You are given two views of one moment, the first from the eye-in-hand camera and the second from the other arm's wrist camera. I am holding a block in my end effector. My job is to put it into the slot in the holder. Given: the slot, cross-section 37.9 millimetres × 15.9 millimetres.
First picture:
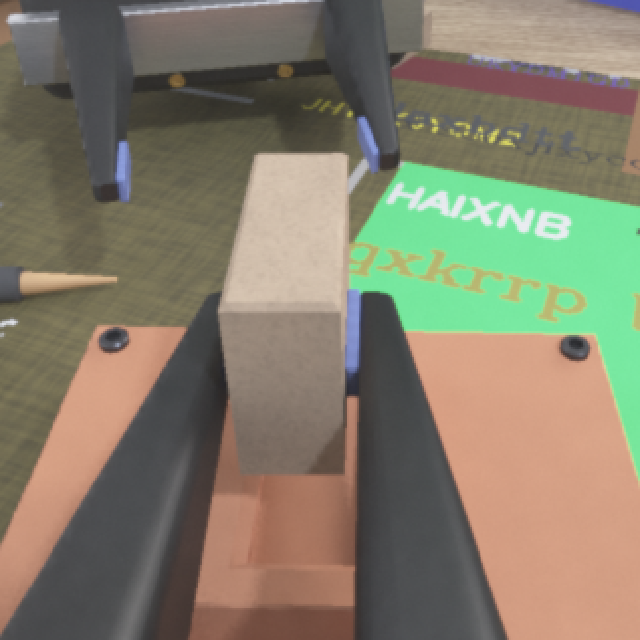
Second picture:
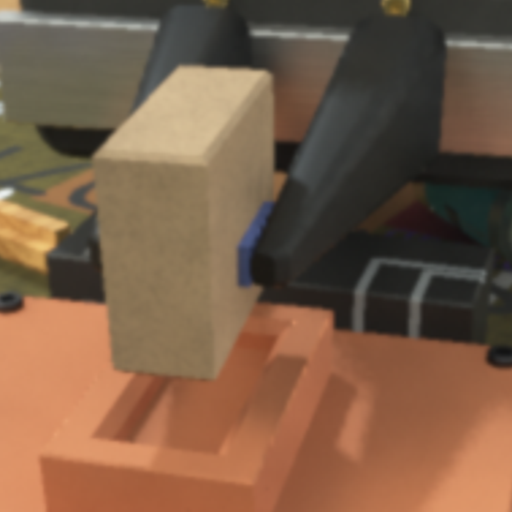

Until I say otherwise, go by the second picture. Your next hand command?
Shift the block 0.37 cm away from the camera. Then guide it straight in.
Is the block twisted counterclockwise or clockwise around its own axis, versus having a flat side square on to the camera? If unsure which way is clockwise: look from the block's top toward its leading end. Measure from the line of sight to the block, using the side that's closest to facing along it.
clockwise
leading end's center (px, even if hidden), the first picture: [301, 380]
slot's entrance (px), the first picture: [312, 446]
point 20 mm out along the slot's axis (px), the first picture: [306, 356]
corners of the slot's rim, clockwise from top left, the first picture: [277, 360], [365, 361], [357, 557], [245, 554]
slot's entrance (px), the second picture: [200, 374]
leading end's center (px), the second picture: [199, 318]
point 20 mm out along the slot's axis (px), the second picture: [194, 253]
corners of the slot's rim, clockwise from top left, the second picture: [187, 315], [279, 325], [215, 446], [108, 432]
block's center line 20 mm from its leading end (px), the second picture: [193, 186]
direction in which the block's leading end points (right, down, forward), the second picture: [0.01, 0.82, 0.57]
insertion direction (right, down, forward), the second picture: [0.00, 0.83, 0.56]
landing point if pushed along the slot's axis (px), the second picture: [202, 386]
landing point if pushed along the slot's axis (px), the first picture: [305, 429]
